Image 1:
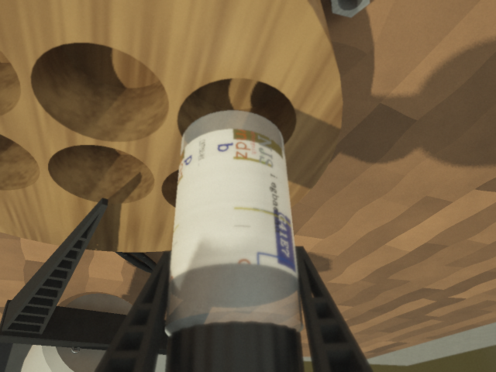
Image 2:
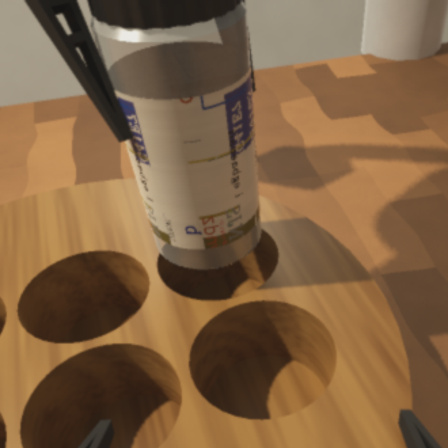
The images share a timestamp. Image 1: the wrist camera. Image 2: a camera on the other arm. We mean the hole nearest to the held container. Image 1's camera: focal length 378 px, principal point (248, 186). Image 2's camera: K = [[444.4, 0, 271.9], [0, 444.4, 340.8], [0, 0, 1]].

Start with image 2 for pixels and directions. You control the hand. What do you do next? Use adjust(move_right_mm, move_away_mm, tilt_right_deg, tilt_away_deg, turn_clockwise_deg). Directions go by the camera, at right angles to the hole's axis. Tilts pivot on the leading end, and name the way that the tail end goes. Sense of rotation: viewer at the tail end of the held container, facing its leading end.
adjust(1.8, 0.2, 0, 0, 0)
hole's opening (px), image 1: (237, 125)
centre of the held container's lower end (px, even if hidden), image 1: (232, 142)
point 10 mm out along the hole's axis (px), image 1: (237, 145)
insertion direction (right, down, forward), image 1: [-0.03, -0.83, 0.56]
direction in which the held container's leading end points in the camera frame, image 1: [-0.03, -0.83, 0.56]
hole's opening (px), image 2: (218, 256)
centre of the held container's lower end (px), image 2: (209, 237)
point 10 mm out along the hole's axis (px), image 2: (214, 234)
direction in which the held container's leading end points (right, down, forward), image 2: [0.03, 0.62, 0.78]
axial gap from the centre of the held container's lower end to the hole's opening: 9.1 mm
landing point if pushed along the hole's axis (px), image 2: (213, 257)
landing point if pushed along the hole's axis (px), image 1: (232, 124)
